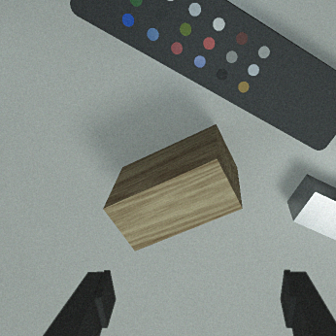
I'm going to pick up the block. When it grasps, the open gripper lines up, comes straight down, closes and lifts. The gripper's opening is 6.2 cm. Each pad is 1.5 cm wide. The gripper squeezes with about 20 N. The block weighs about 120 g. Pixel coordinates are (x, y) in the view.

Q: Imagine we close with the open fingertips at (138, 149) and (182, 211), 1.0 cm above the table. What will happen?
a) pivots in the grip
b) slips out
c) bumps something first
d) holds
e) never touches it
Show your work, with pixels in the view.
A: Way in: clear.
The fingers overlap it by 5.2 cm from their tips.
Width at the pads: 3.9 cm
Once gripped, the pads press on it head-on.
Weight: about 120 g
Center of mass: (176, 185), 1.6 cm horizontally from the middle of where it's gripped
The pads can hold that.
Answer: d
